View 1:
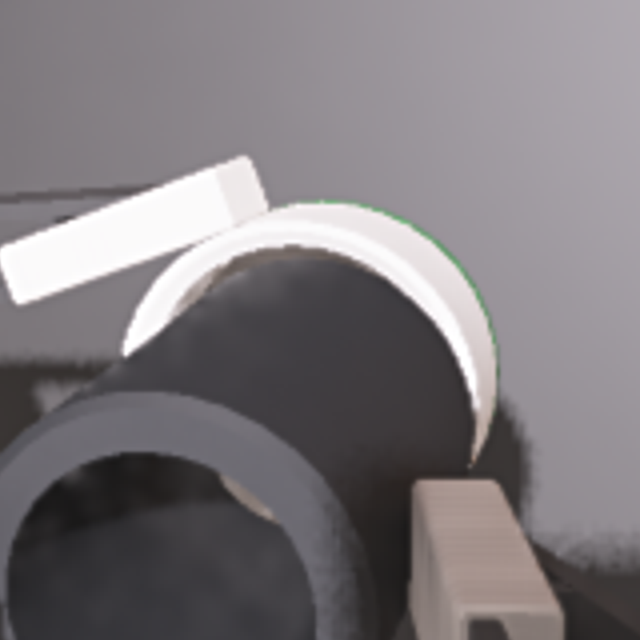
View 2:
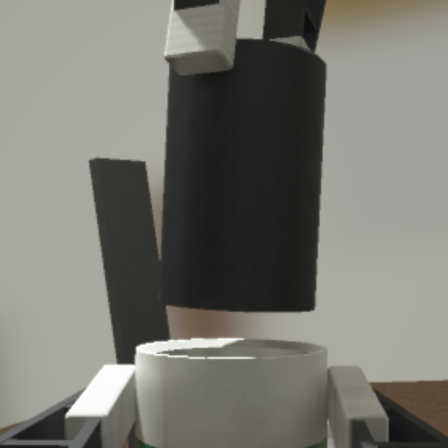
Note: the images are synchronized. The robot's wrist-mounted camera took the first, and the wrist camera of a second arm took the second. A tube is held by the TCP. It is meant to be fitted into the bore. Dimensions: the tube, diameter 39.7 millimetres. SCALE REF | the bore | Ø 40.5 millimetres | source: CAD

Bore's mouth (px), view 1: (293, 402)
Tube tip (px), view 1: (311, 417)
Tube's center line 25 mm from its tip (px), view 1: (260, 481)
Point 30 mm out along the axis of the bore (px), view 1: (234, 461)
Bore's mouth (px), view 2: (232, 347)
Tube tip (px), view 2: (236, 305)
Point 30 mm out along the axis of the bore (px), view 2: (232, 226)
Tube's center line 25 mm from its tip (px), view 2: (241, 206)
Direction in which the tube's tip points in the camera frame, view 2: [-0.05, 1.00, 0.01]
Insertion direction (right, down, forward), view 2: [0.00, 1.00, -0.03]
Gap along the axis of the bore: 10 mm
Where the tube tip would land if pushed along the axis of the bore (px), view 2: (236, 345)
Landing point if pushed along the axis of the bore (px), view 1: (328, 399)

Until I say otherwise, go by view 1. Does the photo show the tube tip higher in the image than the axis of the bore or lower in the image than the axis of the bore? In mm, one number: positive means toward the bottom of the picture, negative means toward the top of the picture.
-1

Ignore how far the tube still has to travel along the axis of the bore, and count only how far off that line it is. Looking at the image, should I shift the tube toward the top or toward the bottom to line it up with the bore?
Shift it toward the bottom of the image.

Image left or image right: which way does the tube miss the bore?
Image right

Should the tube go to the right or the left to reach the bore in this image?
The left

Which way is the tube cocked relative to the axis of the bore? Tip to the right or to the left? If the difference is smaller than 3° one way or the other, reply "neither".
neither

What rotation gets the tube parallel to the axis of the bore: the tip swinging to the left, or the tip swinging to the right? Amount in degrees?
1° left

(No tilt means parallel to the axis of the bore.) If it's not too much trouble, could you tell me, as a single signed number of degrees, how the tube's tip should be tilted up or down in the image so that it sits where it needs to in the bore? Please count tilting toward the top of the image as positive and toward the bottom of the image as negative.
-3°

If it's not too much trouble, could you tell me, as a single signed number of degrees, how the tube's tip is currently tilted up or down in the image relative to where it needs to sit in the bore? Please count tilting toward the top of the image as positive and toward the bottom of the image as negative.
+3°

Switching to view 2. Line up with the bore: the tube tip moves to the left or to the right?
Left

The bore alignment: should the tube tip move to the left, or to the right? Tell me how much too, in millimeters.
1 mm left

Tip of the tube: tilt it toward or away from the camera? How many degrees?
Toward, 2°

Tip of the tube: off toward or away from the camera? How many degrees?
Away, 2°
